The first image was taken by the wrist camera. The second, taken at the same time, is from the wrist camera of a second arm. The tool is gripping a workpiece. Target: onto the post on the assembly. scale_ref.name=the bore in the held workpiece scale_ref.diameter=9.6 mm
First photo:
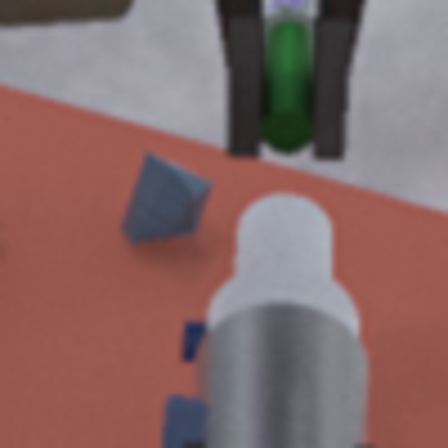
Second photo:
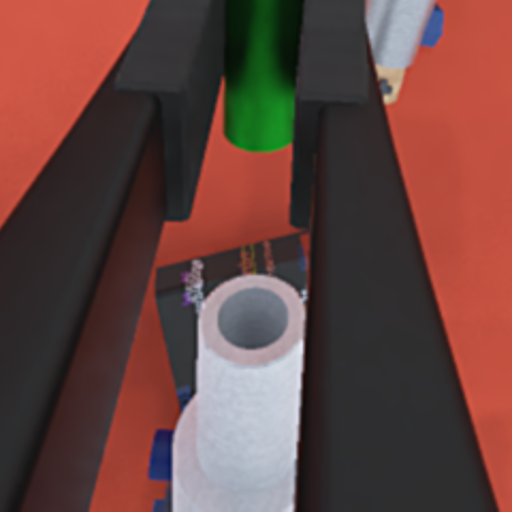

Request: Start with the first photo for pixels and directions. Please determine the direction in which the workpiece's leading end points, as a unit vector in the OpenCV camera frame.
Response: [0.02, -0.46, 0.89]
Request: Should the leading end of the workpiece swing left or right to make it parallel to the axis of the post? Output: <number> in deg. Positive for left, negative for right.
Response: 0.0
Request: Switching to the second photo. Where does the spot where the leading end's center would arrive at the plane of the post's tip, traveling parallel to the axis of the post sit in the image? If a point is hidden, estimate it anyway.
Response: [261, 127]
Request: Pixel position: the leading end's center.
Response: [253, 317]
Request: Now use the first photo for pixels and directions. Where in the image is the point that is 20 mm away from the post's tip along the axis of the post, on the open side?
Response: [285, 197]
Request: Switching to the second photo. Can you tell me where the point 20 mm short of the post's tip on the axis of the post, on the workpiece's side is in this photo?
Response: [255, 259]
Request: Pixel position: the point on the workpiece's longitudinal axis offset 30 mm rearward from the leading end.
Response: [246, 477]
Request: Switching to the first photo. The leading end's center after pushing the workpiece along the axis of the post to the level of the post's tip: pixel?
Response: [286, 133]
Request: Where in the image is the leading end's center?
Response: [284, 232]
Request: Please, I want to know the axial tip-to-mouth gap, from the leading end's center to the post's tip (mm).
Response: 30 mm
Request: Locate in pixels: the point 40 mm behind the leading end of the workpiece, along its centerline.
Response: [280, 414]
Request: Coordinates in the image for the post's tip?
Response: [286, 133]
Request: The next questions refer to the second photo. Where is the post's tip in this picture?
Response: [261, 127]
